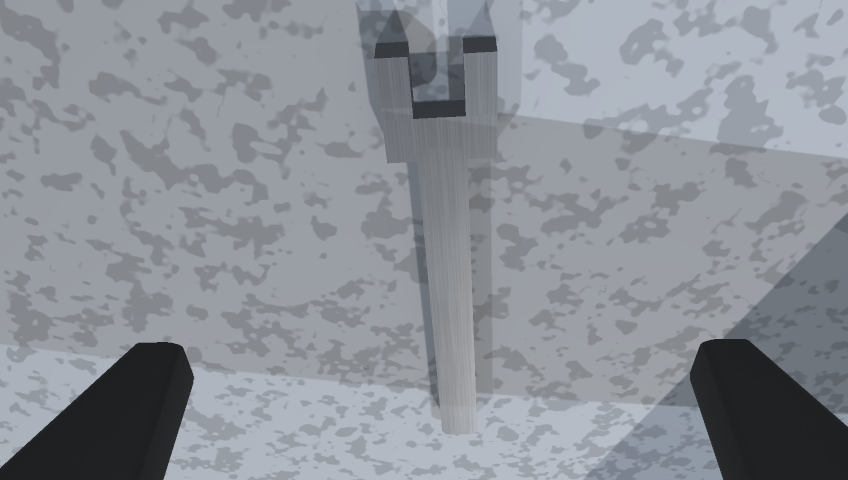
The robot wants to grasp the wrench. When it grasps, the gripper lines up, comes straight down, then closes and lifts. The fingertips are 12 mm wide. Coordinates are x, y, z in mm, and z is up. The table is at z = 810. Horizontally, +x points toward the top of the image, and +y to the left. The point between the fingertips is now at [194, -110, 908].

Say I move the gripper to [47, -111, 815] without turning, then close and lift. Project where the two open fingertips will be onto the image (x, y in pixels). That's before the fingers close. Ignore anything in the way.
[327, 407] and [542, 406]

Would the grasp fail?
No
